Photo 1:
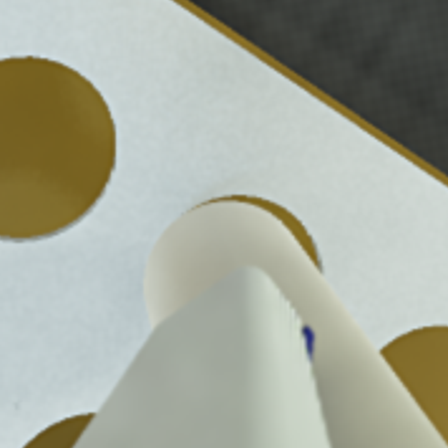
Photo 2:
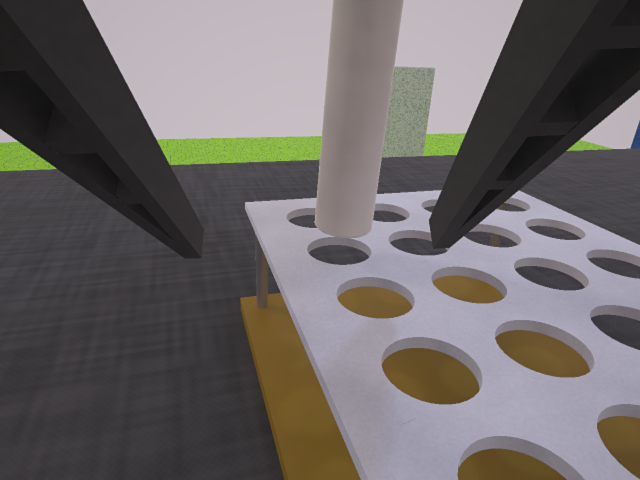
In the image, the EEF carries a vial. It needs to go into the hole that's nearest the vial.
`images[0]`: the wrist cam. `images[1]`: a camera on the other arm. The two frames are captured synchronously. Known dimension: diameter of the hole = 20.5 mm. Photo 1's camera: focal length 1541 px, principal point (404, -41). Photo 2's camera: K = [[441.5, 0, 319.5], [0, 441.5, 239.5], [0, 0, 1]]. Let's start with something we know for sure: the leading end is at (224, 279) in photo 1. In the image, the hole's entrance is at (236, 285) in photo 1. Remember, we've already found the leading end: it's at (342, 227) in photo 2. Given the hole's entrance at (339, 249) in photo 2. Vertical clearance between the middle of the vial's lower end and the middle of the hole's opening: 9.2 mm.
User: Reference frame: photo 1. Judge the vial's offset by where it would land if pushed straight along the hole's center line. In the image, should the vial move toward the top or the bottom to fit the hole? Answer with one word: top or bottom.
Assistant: bottom
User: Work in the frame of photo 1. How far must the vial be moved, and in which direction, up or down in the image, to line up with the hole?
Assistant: 2.6 mm down
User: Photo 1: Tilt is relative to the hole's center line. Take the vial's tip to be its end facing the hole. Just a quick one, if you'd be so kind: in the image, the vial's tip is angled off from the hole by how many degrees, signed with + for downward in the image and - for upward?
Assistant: -1.8°
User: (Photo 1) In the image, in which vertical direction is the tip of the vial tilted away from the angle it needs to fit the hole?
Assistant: Up
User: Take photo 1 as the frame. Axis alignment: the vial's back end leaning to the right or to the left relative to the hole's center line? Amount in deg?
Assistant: 1.5° left
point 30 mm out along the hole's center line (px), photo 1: (279, 347)
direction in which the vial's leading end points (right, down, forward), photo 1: [-0.22, -0.03, 0.98]
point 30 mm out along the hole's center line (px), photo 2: (345, 157)
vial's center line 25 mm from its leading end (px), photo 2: (352, 145)
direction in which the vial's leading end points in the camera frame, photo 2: [-0.08, 0.91, 0.41]
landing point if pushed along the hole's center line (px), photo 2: (341, 254)
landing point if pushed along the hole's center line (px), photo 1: (213, 263)
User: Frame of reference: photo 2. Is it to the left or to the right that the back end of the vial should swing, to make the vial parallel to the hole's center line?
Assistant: left
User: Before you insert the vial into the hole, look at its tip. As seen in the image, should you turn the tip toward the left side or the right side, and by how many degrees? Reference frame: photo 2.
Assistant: The right side, 2.2 degrees
